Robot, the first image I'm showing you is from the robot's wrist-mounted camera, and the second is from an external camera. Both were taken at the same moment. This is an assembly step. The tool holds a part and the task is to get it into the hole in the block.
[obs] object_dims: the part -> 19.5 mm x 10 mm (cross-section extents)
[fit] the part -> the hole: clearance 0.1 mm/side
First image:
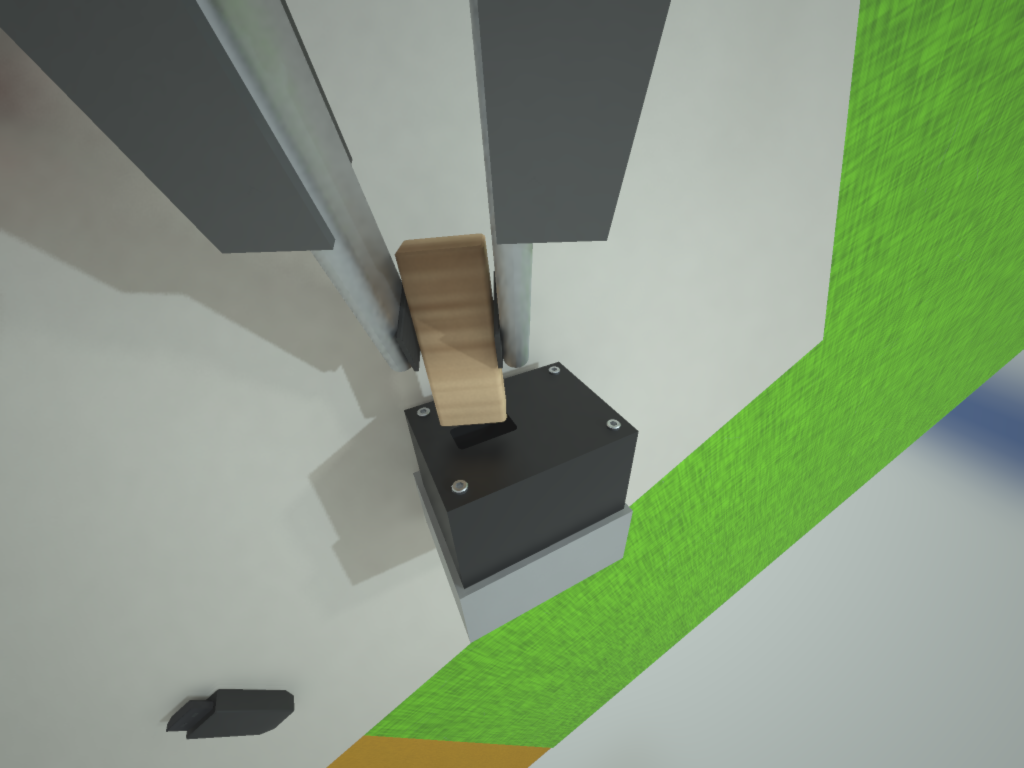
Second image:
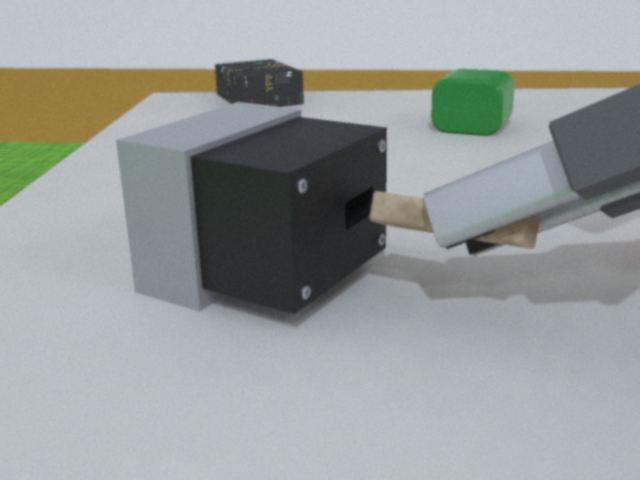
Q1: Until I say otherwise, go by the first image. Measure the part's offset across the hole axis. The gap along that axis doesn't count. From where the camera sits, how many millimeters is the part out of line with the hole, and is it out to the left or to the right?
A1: 2 mm, to the left

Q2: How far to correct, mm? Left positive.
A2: -2 mm

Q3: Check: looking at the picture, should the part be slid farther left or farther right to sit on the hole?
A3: Farther right

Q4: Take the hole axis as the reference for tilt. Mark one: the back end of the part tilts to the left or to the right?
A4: left

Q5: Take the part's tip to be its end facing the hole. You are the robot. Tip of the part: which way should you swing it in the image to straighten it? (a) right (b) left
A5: b

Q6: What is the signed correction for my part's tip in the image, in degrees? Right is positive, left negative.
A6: -3°

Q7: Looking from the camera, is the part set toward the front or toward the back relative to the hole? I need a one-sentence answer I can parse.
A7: It is set toward the front.

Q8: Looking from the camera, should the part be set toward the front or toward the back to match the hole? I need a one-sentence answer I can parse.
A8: It should be set toward the back.

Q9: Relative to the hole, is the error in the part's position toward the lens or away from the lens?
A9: Toward the lens

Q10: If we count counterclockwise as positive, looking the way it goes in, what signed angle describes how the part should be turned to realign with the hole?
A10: 25°

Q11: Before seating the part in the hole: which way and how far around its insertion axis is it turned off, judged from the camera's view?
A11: clockwise 25°

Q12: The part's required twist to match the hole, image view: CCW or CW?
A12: CCW
